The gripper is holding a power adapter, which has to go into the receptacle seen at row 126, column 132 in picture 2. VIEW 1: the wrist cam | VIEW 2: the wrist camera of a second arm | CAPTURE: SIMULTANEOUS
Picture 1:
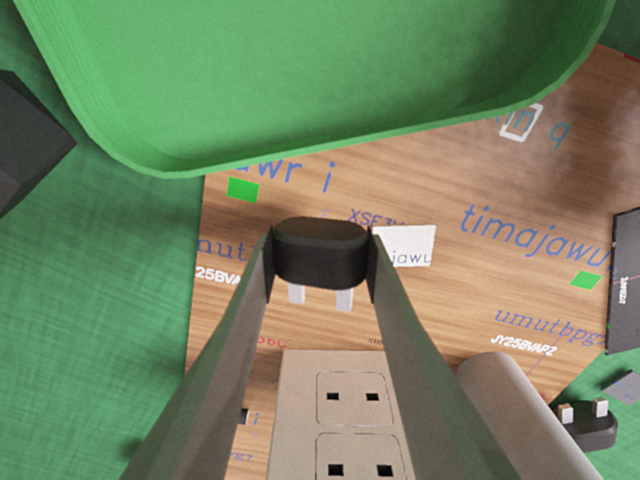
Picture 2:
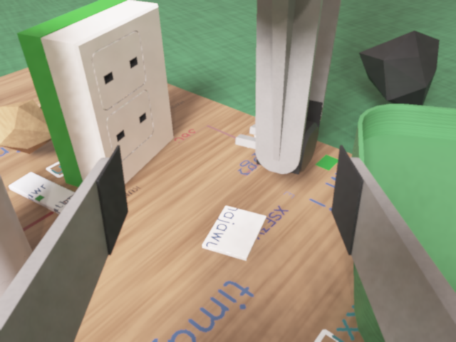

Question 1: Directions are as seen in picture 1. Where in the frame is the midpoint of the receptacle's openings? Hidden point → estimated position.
(352, 396)

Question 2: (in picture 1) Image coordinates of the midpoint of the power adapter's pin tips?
(320, 304)

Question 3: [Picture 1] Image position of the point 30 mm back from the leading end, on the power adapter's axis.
(320, 246)

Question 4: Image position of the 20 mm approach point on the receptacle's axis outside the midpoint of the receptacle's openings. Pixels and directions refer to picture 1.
(355, 371)

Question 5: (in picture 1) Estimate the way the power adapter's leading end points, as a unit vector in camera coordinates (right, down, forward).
[0.00, 0.89, 0.45]

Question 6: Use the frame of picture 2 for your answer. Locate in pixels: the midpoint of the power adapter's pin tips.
(244, 133)

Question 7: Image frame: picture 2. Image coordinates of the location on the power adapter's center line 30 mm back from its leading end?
(295, 145)

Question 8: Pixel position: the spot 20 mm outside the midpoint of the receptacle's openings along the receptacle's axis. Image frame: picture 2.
(160, 133)

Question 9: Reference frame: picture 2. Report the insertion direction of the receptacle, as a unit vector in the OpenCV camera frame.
[-0.91, -0.24, 0.35]

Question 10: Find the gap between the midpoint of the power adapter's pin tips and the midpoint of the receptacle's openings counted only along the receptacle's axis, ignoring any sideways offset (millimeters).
63.9 mm

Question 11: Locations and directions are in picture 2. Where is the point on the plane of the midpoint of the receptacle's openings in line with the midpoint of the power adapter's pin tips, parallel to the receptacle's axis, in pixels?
(150, 111)

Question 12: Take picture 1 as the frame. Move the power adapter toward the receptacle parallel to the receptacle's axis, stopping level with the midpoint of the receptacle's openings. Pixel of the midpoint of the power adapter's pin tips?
(317, 395)

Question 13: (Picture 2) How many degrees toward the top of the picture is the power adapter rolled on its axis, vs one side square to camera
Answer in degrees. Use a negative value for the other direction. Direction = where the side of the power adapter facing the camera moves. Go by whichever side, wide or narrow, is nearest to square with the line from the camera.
-20

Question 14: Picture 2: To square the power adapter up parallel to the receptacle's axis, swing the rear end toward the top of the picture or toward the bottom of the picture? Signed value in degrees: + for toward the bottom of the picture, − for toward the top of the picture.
0

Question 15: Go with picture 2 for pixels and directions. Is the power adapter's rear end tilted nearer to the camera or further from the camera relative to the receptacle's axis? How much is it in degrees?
further, 1°

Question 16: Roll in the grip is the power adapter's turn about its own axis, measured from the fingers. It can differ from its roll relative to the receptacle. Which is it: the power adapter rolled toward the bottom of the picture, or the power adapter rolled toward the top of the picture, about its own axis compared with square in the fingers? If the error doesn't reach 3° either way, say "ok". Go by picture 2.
up

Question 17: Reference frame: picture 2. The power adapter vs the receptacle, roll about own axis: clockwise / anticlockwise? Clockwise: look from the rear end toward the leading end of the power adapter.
clockwise

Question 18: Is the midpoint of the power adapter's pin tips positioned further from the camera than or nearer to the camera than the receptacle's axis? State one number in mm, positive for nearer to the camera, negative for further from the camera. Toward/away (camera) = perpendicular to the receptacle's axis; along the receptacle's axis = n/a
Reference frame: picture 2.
-15.9

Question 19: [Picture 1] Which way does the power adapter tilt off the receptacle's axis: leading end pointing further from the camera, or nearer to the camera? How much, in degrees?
0°
